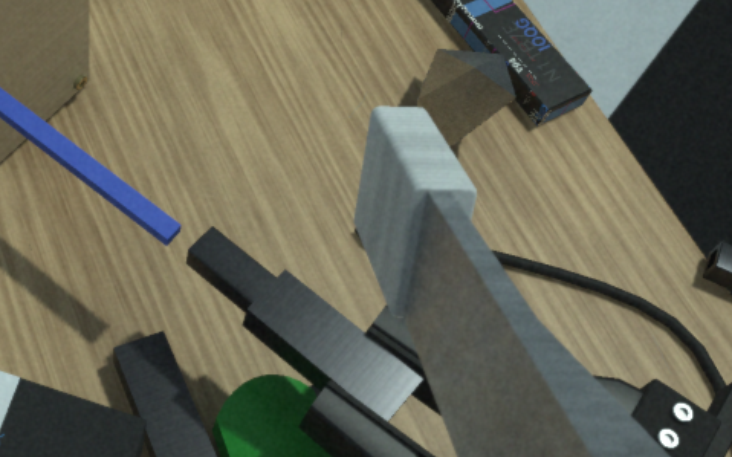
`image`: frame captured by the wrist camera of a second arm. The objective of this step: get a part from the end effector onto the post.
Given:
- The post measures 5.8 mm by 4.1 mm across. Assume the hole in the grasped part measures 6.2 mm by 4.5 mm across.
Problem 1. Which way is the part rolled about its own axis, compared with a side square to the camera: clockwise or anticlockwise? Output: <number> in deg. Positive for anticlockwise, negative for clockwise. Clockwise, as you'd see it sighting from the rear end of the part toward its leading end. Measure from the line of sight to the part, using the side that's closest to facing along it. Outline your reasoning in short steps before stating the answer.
Across its leading end, its midline runs from [186, 256] to [211, 232]
Square to the camera, that would run from [186, 259] to [210, 229]
So it's rolled about 24° clockwise
So: -24
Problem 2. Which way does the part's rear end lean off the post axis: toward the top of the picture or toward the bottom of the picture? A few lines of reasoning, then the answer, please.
Leading end at [198, 244]
50 mm back along its center line: [351, 369]
If it were straight, that would be at [356, 364]
The difference has a component of 6.8 px toward the bottom of the picture
At about 4.04 px/mm, that's 6.8 / 4.04 = 1.7 mm
Its rear end leans asin(1.7 / 50) = 2° that way, so its leading end points toward the top of the picture
So: down
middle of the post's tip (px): [173, 235]
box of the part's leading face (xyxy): [185, 224, 212, 263]
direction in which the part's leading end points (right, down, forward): [-0.72, -0.59, 0.35]
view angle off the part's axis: 76°
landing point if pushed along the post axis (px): [179, 229]
